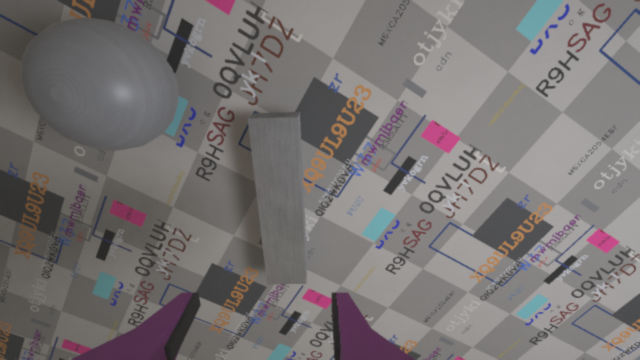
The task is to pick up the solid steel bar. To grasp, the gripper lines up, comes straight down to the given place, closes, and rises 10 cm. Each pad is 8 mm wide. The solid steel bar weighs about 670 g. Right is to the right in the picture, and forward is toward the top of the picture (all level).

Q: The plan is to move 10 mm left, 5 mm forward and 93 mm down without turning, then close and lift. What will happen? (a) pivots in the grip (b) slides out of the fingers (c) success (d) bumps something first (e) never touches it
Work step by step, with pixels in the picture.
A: Open fingertips: (233, 200) and (313, 200)
Their height above the table: 5 mm
Way in: clear.
The fingers overlap it by 16 mm from their tips.
Width at the pads: 30 mm
Once gripped, the pads press on it head-on.
Weight: about 670 g
Center of mass: (282, 204), 1 mm horizontally from the middle of where it's gripped
The pads can hold that.
Answer: c

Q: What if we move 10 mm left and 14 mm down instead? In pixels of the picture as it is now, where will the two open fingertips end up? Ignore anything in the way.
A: (190, 277) and (309, 277)

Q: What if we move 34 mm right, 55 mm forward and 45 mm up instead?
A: (231, 264) and (480, 264)

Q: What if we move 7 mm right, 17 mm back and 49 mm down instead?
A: (244, 261) and (338, 261)

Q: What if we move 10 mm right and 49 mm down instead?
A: (246, 238) and (344, 238)

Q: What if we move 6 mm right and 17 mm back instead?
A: (218, 325) and (343, 325)

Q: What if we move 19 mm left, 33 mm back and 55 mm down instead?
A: (209, 274) and (298, 274)

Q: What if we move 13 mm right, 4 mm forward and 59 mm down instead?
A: (254, 225) and (348, 225)
